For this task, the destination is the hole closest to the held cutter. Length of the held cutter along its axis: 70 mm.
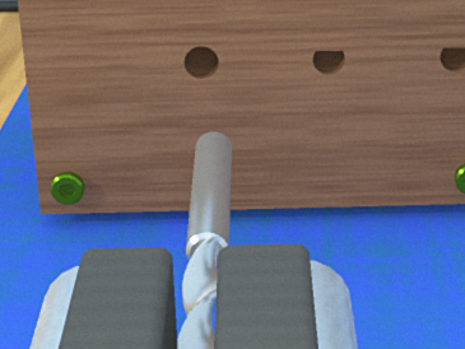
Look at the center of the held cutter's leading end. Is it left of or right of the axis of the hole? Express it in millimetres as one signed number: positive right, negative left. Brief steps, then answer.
Leading end at [213, 146], hole at [201, 62]
Gap along the axis ≈ 33.7 mm
Pushed straight in, it lands at [218, 65]
Its miss has a component of 17.5 px right
Scale that way ≈ 5.81 px/mm
Offset = 17.5 / 5.81 = 3.0 mm
=> 3.0

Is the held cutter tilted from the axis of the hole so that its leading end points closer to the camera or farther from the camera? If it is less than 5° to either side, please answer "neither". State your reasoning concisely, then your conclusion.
If it were straight, the held cutter would be seen about 25° from end-on
It's seen about 25° from end-on
Its tail end leans 25 - 25 = 0°
=> neither

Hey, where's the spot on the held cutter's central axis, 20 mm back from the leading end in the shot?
[209, 210]

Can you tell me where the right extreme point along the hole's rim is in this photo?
[218, 64]

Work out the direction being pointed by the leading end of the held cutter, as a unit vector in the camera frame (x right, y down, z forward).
[-0.01, -0.40, 0.92]

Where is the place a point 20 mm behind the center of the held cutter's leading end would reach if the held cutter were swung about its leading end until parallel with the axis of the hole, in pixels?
[210, 209]

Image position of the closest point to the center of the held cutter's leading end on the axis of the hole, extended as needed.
[193, 143]
